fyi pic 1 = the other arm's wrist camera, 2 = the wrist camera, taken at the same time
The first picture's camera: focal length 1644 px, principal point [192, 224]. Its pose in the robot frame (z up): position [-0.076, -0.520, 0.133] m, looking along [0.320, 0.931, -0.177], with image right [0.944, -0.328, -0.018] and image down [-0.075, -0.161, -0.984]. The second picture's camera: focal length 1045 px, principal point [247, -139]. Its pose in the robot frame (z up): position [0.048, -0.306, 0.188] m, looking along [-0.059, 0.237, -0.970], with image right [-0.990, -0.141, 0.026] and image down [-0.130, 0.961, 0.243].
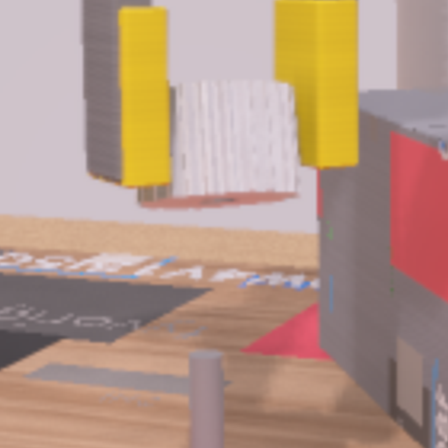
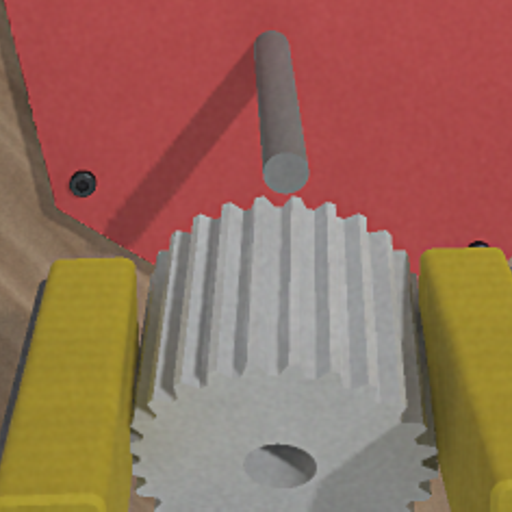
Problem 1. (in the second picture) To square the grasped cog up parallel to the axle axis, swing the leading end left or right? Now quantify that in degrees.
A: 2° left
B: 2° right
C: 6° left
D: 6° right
C

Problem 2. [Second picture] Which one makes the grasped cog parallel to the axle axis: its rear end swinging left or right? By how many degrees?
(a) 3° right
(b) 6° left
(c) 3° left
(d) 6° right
d

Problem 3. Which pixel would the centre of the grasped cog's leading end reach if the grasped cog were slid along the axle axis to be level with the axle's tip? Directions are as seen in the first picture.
[221, 355]

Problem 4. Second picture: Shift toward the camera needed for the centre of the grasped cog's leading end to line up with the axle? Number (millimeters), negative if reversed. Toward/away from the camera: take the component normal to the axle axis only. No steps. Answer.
-3

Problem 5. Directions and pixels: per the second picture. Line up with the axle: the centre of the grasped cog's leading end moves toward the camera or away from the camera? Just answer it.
Away

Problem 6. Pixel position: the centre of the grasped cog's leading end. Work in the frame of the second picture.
[283, 293]

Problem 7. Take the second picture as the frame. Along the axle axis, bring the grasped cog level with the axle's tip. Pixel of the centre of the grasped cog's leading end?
[271, 158]

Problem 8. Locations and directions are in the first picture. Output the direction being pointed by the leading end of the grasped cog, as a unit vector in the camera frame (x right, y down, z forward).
[0.07, 0.99, -0.08]

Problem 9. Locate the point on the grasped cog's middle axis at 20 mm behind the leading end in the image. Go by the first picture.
[212, 97]

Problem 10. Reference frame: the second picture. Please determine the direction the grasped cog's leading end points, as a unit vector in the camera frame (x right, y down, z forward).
[0.05, -0.48, 0.88]

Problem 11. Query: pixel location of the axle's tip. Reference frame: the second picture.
[286, 173]

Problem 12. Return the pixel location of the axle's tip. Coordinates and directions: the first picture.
[205, 354]

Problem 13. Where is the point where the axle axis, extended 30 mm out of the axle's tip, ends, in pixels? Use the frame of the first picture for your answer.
[203, 202]

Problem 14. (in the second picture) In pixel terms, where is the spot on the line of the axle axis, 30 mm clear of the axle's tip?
[301, 308]

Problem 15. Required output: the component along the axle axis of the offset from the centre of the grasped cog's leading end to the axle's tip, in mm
31 mm

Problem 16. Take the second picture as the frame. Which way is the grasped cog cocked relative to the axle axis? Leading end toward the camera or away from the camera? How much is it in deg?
Toward, 14°

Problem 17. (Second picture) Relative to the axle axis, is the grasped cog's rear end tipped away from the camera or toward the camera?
Away

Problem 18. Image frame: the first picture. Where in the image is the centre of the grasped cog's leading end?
[219, 200]

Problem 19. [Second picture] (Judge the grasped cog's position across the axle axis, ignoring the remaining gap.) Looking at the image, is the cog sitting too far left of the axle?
Yes

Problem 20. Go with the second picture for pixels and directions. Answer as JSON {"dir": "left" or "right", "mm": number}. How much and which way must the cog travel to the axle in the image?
{"dir": "right", "mm": 2}
